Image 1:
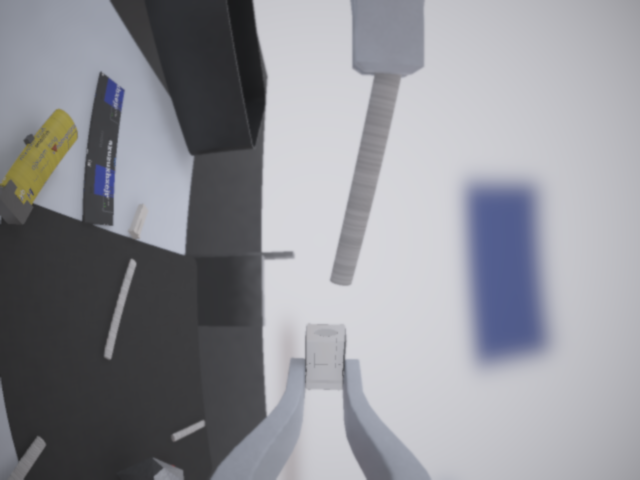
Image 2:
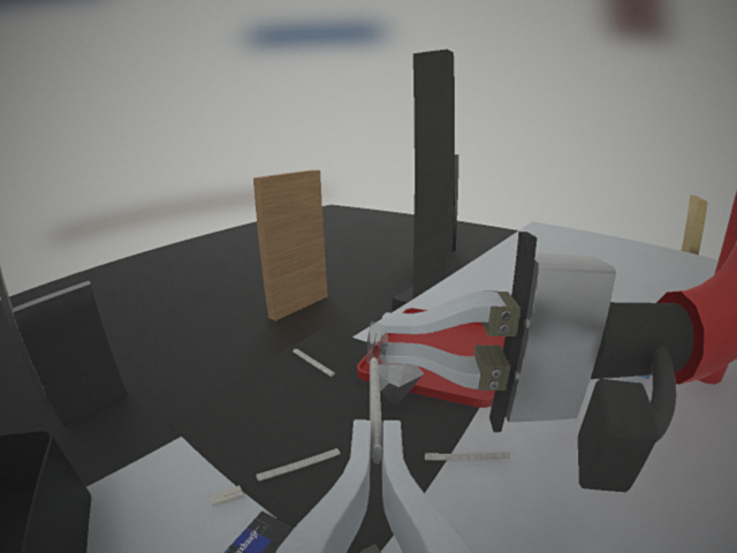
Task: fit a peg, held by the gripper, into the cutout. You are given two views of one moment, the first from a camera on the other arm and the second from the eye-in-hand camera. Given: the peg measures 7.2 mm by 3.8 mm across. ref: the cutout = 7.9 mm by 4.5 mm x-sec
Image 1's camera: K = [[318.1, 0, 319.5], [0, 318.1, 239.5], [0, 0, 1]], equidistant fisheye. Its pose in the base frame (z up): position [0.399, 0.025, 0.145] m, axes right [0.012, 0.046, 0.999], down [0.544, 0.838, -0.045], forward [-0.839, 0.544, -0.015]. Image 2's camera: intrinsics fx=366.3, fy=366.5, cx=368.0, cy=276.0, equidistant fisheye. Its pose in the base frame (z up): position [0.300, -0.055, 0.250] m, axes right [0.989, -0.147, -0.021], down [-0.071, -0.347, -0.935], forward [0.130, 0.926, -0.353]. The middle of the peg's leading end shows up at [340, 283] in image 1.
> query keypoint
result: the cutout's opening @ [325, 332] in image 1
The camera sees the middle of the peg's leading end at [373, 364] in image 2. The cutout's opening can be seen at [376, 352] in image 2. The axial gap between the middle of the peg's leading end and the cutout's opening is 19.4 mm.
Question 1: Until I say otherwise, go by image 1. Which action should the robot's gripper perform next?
Tilt the peg's back end 10 degrees left and 5 degrees to the far side, pivoting on its tip. Move the peg 4.1 mm left. Then slide it straight in.

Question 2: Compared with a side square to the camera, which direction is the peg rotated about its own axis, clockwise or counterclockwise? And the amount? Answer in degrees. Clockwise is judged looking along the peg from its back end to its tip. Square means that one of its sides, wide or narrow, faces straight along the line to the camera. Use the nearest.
9 degrees counterclockwise
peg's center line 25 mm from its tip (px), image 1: [358, 209]
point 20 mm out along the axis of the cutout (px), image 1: [327, 281]
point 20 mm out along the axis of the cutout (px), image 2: [373, 371]
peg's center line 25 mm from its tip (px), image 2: [374, 385]
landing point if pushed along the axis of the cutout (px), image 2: [376, 345]
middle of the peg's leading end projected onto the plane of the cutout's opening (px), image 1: [337, 332]
